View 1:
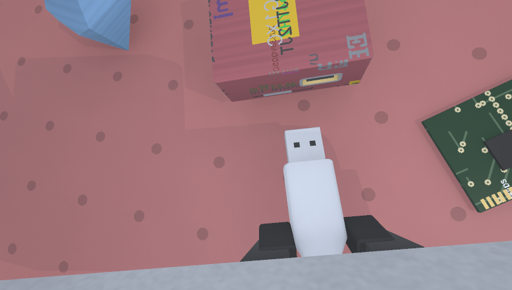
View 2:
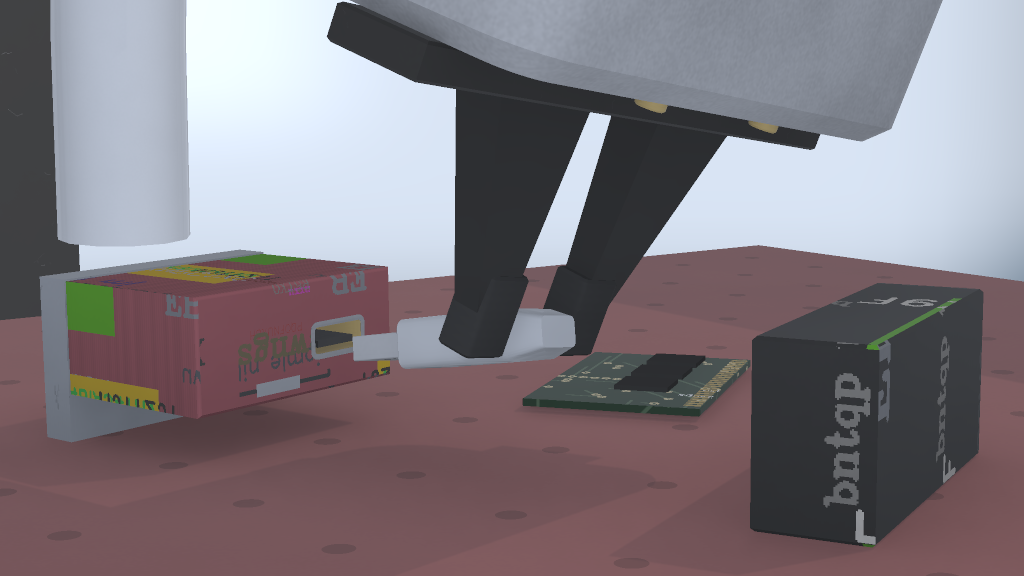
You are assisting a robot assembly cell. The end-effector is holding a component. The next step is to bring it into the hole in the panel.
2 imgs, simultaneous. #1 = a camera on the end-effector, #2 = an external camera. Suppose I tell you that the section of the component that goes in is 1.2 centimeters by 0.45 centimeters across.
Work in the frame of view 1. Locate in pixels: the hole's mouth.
[320, 80]

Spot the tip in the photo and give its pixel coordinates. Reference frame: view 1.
[301, 130]

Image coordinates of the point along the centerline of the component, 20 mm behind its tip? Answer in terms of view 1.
[310, 188]

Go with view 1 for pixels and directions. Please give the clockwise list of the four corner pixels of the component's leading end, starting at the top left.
[284, 130], [319, 126], [317, 131], [284, 135]

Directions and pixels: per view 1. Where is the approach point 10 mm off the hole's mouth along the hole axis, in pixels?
[324, 106]

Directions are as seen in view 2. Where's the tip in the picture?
[374, 348]

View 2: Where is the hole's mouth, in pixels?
[338, 336]

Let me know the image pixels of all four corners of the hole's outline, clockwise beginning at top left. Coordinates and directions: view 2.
[314, 328], [360, 319], [361, 345], [315, 354]

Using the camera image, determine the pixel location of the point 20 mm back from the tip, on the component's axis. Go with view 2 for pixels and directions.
[458, 340]

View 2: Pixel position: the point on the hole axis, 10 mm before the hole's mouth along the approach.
[376, 341]

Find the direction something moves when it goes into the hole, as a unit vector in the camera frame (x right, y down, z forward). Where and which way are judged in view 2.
[-0.79, -0.08, 0.61]

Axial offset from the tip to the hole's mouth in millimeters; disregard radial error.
17.6 mm

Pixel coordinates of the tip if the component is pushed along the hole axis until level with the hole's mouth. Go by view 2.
[306, 338]

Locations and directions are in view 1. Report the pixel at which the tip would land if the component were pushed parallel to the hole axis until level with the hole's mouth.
[295, 82]

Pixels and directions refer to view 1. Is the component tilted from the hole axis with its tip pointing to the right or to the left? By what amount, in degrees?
Left, 2.6 degrees

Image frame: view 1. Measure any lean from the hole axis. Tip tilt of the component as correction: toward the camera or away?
As correction, the tip should be tilted 9.7° toward the camera.

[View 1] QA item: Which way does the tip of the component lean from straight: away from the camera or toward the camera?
The tip leans 9.7° away from the camera.

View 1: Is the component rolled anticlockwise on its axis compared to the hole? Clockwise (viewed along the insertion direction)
No
